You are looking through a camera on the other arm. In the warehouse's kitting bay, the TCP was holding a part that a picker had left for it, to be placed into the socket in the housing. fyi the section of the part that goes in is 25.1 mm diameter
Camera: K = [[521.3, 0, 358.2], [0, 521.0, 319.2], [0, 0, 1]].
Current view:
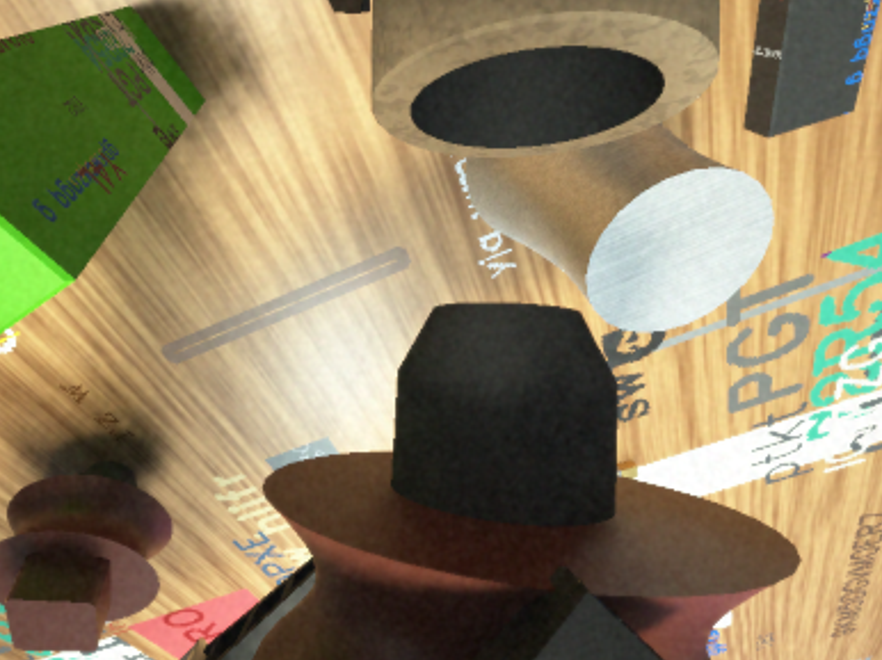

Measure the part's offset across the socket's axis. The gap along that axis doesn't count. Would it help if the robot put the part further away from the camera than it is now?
No

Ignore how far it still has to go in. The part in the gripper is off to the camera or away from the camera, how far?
Away from the camera, 5.4 mm.

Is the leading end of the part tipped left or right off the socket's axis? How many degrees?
right, 1 deg

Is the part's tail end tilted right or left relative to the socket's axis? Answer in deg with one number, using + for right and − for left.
-1

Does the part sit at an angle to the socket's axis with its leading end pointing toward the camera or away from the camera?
away

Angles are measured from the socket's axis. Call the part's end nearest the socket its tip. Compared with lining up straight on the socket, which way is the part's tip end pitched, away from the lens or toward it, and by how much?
Away from the lens, 5°

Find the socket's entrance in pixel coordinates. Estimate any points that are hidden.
(528, 108)

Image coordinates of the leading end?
(504, 311)

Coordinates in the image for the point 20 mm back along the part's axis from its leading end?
(497, 479)

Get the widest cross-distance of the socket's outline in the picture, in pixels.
257 px

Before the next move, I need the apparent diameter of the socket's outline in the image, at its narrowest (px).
97 px

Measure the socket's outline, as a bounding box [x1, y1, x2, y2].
[409, 46, 664, 148]

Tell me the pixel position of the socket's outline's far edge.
(525, 147)

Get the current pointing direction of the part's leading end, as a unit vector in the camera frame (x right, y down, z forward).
[0.06, -0.99, 0.08]

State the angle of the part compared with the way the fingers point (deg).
40 deg

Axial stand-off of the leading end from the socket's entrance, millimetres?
22.3 mm

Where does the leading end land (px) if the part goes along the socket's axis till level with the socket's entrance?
(506, 128)

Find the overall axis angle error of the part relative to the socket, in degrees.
5 deg
